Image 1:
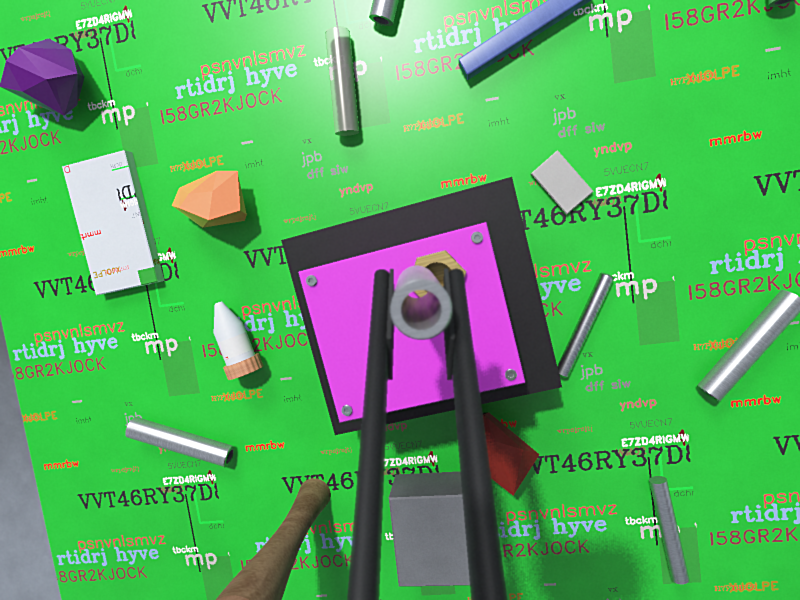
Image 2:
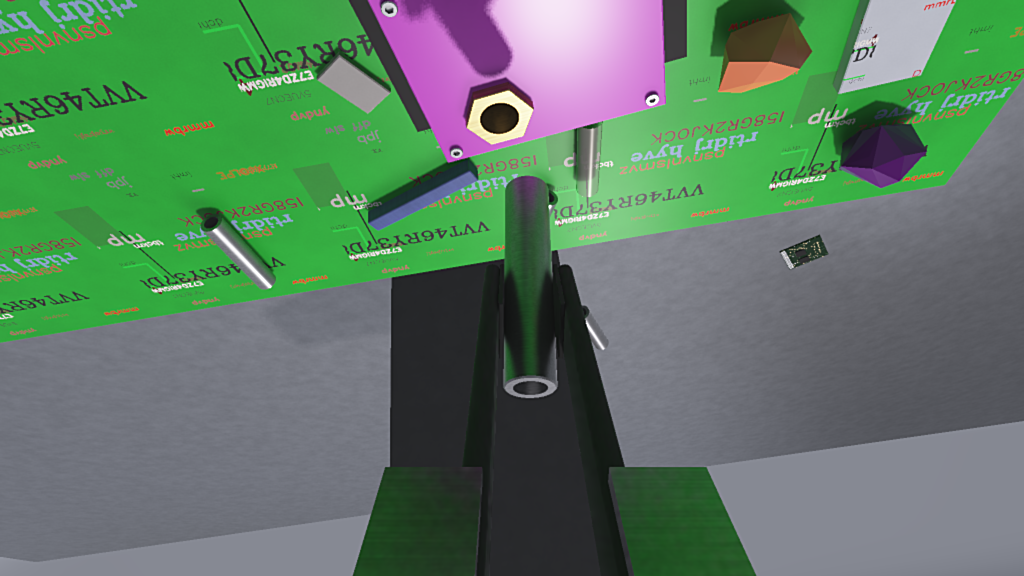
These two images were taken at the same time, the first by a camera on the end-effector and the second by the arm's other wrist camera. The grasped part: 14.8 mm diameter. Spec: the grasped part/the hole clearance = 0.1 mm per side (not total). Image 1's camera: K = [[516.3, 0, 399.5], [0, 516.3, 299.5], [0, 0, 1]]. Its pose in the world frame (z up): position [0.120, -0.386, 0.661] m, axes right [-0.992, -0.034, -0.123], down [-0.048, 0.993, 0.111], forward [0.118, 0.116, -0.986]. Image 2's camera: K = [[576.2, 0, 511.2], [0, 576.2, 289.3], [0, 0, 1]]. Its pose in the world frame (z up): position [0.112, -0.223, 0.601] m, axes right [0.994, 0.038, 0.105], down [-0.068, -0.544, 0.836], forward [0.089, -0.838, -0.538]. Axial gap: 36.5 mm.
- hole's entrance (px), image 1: [437, 279]
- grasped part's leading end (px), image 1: [416, 285]
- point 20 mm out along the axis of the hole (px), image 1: [434, 282]
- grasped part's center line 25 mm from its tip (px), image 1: [417, 291]
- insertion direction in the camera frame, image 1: [0.12, -0.11, 0.99]
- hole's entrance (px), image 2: [499, 118]
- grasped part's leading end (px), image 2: [526, 190]
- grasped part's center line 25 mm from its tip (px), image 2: [527, 249]
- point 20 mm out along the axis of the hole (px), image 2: [505, 156]
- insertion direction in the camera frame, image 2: [-0.11, -0.84, 0.54]
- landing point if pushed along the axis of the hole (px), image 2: [515, 118]
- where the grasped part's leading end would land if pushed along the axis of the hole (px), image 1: [424, 278]

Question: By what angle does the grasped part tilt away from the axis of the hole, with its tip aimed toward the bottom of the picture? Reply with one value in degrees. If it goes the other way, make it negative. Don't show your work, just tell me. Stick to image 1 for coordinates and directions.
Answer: 0.1

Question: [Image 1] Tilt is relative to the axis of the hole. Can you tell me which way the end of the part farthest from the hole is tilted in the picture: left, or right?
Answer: Right

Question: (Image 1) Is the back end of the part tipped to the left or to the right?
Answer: right

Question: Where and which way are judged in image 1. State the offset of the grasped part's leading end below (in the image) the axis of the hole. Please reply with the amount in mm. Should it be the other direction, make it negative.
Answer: 0
